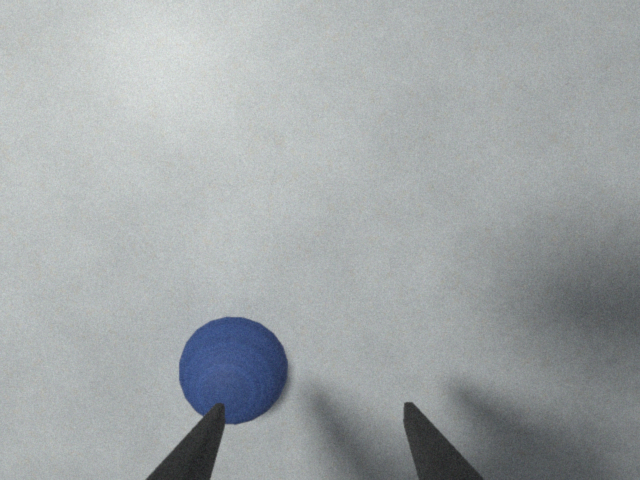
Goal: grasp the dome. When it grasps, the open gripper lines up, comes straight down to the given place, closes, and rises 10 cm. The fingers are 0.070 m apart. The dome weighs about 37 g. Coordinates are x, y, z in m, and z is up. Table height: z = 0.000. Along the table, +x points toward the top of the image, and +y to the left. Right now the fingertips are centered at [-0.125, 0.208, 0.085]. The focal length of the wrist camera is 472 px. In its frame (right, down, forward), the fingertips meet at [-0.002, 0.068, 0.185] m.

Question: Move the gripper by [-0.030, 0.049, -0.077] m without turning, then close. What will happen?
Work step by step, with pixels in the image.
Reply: Open fingertips: [165, 386] and [289, 385]
Their height above the table: 0.008 m
Way in: clear.
The fingers overlap it by 0.023 m from their tips.
Width at the pads: 0.058 m
Once gripped, the pads press on it about 15° from head-on.
Weight: about 37 g
Center of mass: [231, 377], 0.008 m horizontally from the middle of where it's gripped
The pads can hold that.
Answer: It's held firmly, and lifts cleanly.
